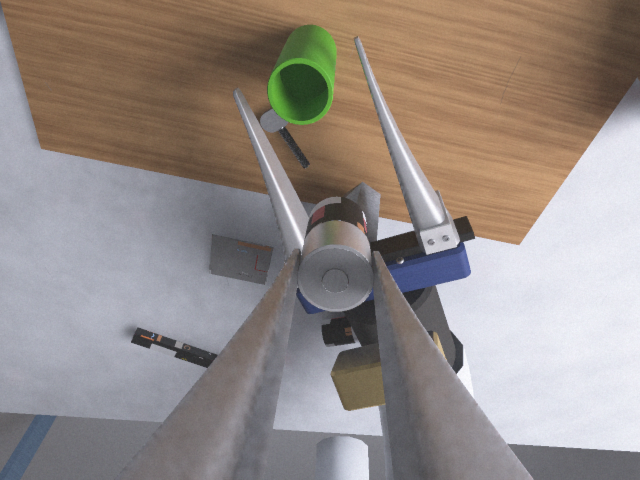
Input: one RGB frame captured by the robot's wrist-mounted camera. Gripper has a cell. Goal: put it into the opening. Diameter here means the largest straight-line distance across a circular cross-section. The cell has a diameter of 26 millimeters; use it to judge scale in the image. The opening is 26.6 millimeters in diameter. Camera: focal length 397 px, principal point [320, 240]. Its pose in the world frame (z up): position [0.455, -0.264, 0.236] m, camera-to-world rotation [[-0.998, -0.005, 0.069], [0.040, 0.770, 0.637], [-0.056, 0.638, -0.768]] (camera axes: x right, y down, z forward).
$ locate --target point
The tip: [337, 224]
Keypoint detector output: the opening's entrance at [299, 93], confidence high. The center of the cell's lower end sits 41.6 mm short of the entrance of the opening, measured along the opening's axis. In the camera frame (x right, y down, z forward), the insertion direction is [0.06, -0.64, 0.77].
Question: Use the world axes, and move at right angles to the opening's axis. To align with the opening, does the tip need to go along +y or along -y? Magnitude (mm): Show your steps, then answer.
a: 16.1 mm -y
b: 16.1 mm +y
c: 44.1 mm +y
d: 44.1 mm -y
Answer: Move right ≈ -24.2 mm, along [-0.99, 0.15, 0.00]
Move farther from the camera ≈ -40.9 mm, along [0.15, 0.99, 0.00]
y: -24.2 × 0.15 + -40.9 × 0.99 = -44.1 mm
=> d
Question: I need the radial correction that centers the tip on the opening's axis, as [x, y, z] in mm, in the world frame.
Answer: [17.6, -44.1, 0.0]
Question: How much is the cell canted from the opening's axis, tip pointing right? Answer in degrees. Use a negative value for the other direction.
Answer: 2
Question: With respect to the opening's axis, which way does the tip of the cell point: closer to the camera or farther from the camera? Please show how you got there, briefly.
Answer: If it were straight, the cell would be seen about 37° from end-on
It's seen about 22° from end-on
Its back end leans 37 - 22 = 15° closer to the camera, so its tip points farther from the camera
=> farther
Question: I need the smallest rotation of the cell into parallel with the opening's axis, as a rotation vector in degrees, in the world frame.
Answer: [-15, 1, 0]
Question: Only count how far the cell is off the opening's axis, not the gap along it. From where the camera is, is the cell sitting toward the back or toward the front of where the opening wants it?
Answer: back
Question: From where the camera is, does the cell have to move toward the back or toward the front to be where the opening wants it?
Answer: front
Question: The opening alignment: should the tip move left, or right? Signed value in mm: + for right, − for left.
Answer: -24.2
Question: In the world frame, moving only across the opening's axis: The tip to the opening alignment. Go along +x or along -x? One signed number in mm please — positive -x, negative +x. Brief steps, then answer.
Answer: Move right ≈ -24.2 mm, along [-0.99, 0.15, 0.00]
Move farther from the camera ≈ -40.9 mm, along [0.15, 0.99, 0.00]
x: -24.2 × -0.99 + -40.9 × 0.15 = 17.8 mm
=> -17.8
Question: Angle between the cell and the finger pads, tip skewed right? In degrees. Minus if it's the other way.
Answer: 0
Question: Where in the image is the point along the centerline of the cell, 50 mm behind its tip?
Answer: [335, 279]
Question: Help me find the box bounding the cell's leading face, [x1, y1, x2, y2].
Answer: [308, 196, 366, 249]
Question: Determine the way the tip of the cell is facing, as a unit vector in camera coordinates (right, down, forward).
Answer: [0.05, -0.41, 0.91]
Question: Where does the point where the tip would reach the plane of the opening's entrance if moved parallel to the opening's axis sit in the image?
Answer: [338, 176]
